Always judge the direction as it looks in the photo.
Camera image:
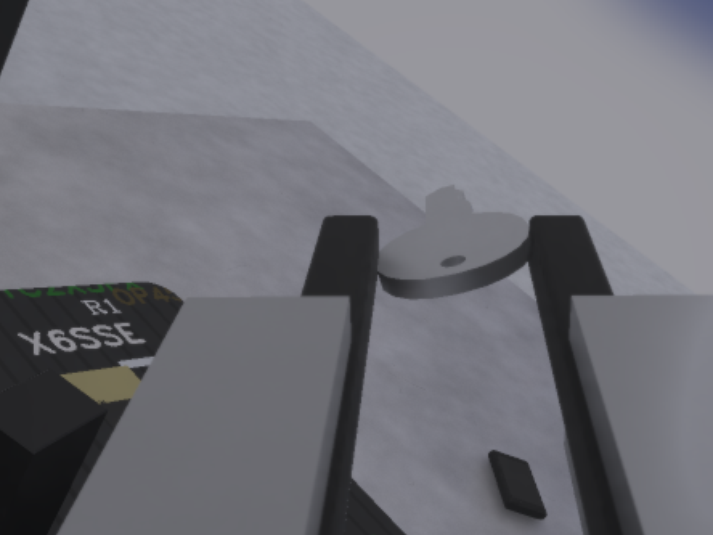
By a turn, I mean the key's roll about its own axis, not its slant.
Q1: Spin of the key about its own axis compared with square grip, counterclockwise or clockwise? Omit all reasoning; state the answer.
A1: counterclockwise
